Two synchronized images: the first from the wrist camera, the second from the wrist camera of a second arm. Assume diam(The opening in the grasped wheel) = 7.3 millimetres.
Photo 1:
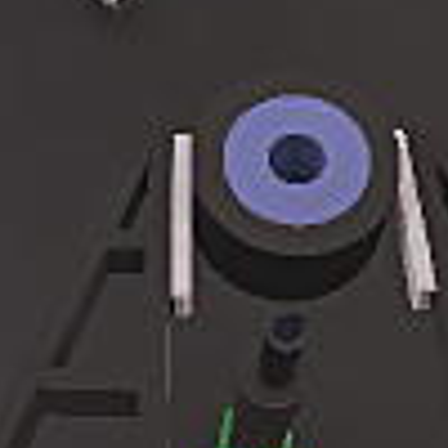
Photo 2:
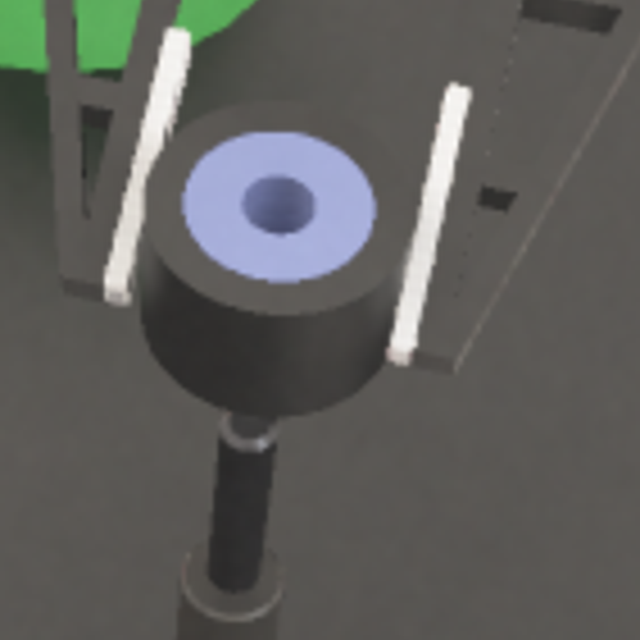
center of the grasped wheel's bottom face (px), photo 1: (286, 214)
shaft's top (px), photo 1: (287, 329)
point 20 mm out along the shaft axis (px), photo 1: (297, 291)
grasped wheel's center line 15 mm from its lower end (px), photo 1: (295, 165)
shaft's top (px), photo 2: (250, 422)
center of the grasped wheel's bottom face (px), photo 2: (268, 316)
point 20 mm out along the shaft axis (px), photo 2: (263, 304)
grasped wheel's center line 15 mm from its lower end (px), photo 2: (277, 217)
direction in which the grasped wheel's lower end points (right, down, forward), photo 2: [-0.04, 0.45, 0.89]
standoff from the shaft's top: 28 mm
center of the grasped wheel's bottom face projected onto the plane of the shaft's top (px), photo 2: (249, 484)
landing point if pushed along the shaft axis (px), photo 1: (274, 278)

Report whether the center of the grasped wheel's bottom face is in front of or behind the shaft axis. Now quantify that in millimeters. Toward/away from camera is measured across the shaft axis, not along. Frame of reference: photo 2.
in front, 9 mm

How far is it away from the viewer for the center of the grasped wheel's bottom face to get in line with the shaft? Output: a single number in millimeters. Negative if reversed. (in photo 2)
9

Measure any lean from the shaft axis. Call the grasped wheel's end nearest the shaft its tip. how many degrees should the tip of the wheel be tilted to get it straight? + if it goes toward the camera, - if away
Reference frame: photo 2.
+3°

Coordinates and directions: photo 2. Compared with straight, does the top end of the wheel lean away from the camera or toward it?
toward
